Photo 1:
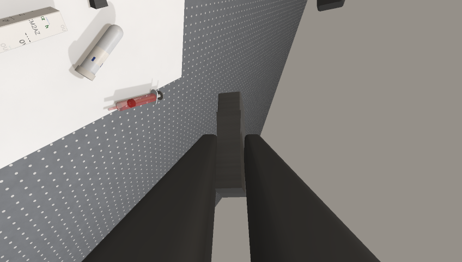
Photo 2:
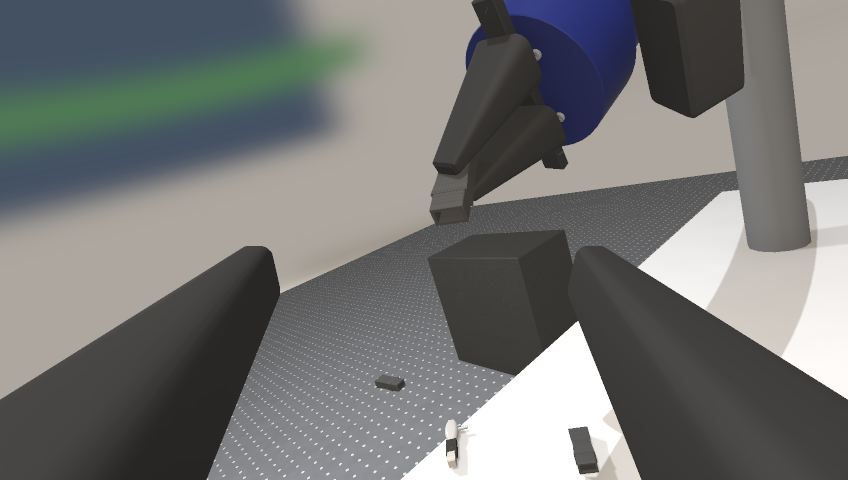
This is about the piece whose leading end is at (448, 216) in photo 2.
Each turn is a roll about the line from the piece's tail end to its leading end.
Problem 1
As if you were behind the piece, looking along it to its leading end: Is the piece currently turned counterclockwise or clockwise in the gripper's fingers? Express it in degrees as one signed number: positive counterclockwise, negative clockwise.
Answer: 10
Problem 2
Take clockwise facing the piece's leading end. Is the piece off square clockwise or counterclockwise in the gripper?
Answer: clockwise
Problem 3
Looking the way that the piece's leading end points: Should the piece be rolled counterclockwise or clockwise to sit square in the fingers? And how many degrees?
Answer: clockwise, 10 degrees
